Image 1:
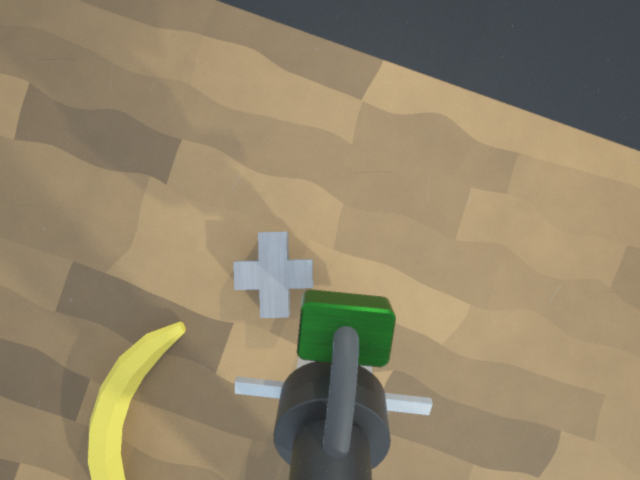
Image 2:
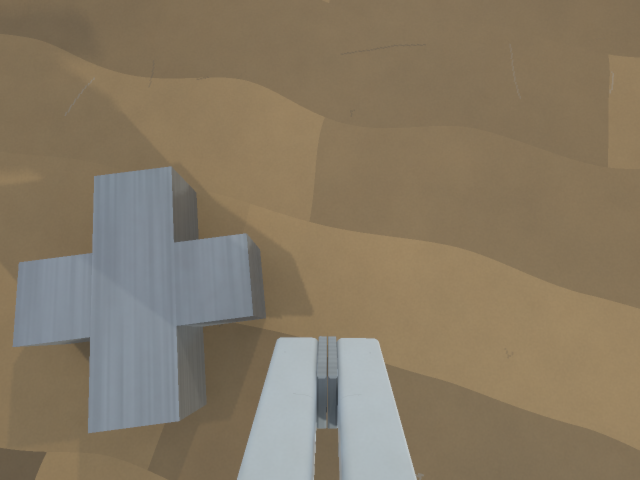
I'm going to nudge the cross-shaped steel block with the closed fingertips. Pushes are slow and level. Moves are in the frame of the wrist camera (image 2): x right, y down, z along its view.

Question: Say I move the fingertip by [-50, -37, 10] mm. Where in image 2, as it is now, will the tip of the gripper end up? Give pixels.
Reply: [172, 233]

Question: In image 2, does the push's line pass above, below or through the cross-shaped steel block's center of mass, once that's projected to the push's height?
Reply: Above it

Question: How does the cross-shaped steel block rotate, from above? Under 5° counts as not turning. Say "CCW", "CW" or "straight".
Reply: CCW
